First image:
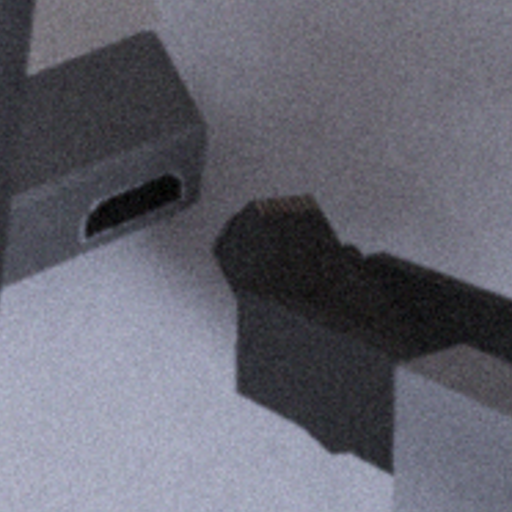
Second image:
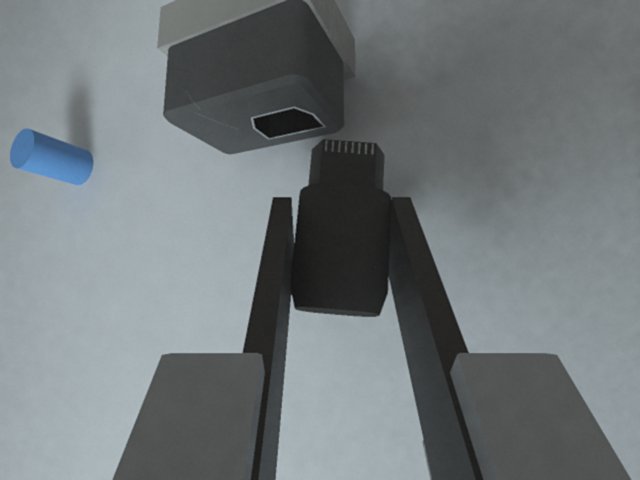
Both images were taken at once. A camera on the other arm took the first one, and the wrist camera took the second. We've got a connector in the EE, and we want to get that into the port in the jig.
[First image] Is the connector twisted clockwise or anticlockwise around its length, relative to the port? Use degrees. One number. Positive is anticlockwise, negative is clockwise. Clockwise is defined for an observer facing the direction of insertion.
-25

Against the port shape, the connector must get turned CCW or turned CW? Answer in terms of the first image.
CCW

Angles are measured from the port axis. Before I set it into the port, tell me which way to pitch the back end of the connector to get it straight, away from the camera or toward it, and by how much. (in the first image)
Away from the camera by 8°

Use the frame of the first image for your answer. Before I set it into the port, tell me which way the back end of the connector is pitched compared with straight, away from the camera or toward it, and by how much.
Toward the camera by 8°
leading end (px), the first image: [267, 220]
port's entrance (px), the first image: [133, 203]
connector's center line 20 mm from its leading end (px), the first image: [311, 299]
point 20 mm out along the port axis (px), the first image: [174, 286]
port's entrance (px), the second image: [284, 123]
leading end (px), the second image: [347, 153]
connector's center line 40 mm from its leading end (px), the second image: [338, 282]
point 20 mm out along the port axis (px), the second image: [283, 179]
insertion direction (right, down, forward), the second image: [0.00, -0.99, 0.17]
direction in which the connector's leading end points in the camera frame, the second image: [0.08, -0.96, 0.27]
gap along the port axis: 15.6 mm
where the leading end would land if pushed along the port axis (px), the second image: [347, 106]
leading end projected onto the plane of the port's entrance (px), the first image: [233, 158]

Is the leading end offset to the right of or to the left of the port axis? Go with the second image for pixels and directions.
right

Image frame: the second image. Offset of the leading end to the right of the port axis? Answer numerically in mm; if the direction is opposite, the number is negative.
20.5
